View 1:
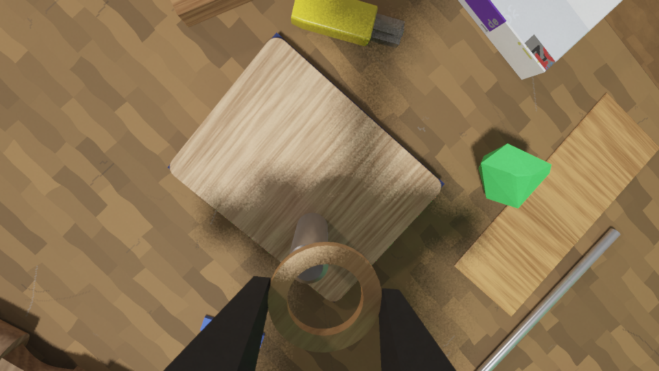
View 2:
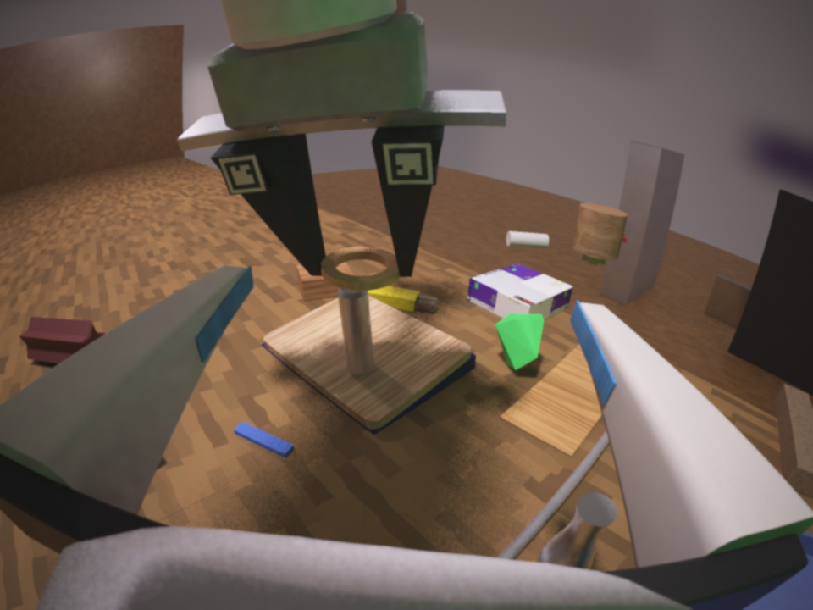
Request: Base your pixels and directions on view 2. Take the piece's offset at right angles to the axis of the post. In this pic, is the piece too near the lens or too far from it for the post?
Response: Too near
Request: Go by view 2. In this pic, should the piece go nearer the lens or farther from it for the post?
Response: Farther
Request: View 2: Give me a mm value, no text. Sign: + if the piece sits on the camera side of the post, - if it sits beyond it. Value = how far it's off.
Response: 6.5
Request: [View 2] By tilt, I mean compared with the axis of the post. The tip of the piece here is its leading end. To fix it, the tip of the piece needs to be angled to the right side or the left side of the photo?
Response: It needs to be angled to the right side.
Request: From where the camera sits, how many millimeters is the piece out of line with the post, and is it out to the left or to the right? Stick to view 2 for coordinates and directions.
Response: 5.2 mm, to the right
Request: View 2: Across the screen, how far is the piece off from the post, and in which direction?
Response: 5.2 mm to the right
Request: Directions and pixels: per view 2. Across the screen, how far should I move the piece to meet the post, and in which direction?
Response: 5.2 mm to the left
